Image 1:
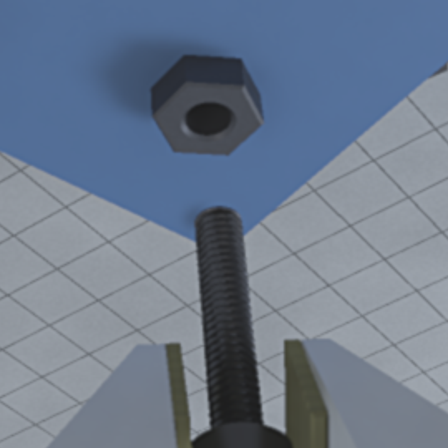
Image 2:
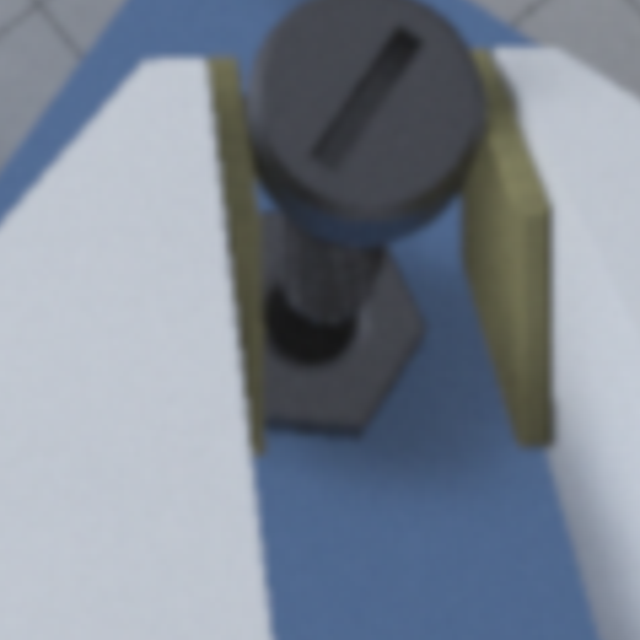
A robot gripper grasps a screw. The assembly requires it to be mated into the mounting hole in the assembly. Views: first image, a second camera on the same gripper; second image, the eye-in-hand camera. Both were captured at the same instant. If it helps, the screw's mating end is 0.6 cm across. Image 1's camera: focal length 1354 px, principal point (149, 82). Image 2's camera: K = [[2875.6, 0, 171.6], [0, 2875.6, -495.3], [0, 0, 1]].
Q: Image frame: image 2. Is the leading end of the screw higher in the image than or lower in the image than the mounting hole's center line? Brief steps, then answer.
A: Tip at (327, 271), mounting hole at (312, 314)
Gap along the axis ≈ 18.4 mm
Pushed straight in, it lands at (313, 332)
Its miss has a component of 18.1 px down in the image
Scale that way ≈ 15.76 px/mm
Offset = 18.1 / 15.76 = 1.1 mm
=> lower
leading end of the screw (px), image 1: (218, 220)
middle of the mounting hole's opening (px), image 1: (208, 122)
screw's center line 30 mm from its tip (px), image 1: (237, 434)
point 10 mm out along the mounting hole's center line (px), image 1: (213, 177)
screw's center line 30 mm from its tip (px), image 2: (357, 140)
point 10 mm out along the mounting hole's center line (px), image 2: (319, 281)
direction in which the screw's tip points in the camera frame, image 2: [0.00, 0.45, 0.89]
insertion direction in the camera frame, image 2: [0.00, 0.45, 0.89]
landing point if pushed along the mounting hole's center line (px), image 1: (208, 115)
